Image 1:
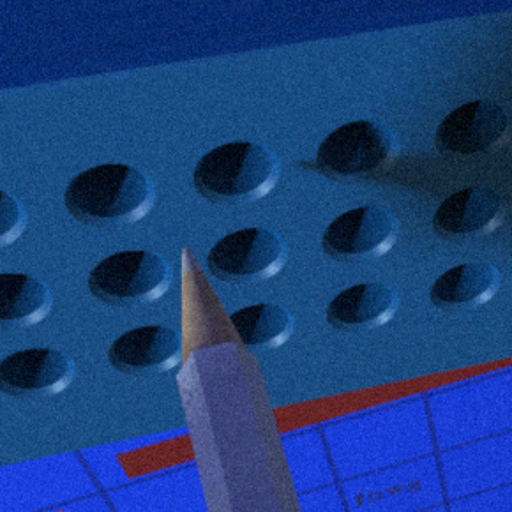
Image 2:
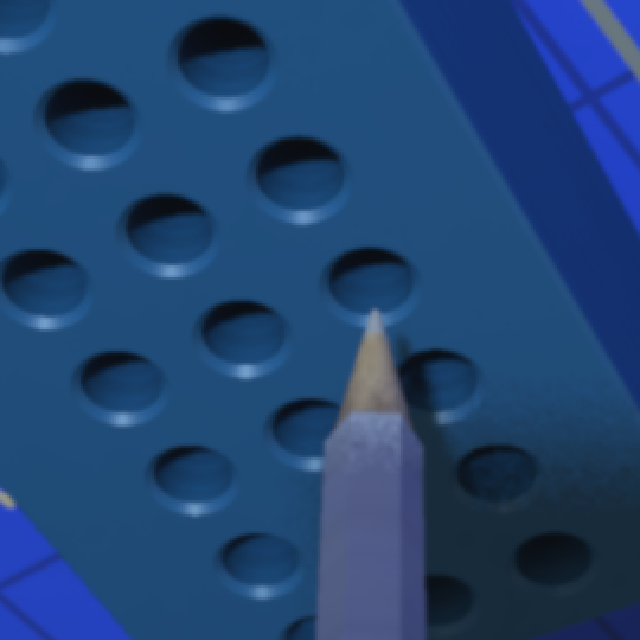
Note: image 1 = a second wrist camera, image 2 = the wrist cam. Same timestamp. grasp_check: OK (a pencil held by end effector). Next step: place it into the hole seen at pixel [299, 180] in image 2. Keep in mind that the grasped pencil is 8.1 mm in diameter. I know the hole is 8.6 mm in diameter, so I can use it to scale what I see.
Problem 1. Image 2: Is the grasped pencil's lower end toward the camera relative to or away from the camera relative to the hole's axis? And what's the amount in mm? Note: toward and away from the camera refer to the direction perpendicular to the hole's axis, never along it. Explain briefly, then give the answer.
Image 2: leading end at (375, 312), hole at (299, 180)
Image 1: leading end at (186, 249), hole at (111, 196)
Let g be the gap along the axis, d the offset away from image 2's camera, and s the offset to the right in image 2
s ≈ 7.7 mm
In image 2 it looks 11.3 mm out along the axis: 0.58 g + 0.82 d - 0.03 s = 11.3
In image 1 it looks 6.8 mm across the axis (right is positive): 0.89 d + 0.46 s = 6.8
Solving: g = 14.7 mm, d = 3.7 mm
Answer: away, 3.7 mm
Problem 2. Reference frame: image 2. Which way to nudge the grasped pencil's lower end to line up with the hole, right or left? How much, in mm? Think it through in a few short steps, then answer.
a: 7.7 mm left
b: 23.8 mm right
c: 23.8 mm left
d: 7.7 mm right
Leading end at (375, 312), hole at (299, 180)
Gap along the axis ≈ 14.8 mm
Pushed straight in, it lands at (377, 215)
Its miss has a component of 79.3 px right
Scale that way ≈ 10.36 px/mm
Offset = 79.3 / 10.36 = 7.7 mm
Answer: a
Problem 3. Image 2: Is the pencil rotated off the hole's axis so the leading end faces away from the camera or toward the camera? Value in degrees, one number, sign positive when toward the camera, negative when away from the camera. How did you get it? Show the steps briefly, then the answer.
If it were straight, the pencil would be seen about 39° from end-on
It's seen about 42° from end-on
Its tail end leans 42 - 39 = 3° away from the camera, so its leading end points toward the camera
Answer: 3
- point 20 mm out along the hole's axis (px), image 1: (131, 327)
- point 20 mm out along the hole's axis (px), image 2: (288, 313)
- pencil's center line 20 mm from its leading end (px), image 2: (373, 479)
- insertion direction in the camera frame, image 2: [0.01, -0.53, 0.85]
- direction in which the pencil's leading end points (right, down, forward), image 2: [0.01, -0.57, 0.82]
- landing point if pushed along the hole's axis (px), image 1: (167, 156)
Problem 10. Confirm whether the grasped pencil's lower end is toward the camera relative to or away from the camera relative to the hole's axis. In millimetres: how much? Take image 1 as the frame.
toward, 4.9 mm
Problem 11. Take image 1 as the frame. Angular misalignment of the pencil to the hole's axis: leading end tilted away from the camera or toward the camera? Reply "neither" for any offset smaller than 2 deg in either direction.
neither
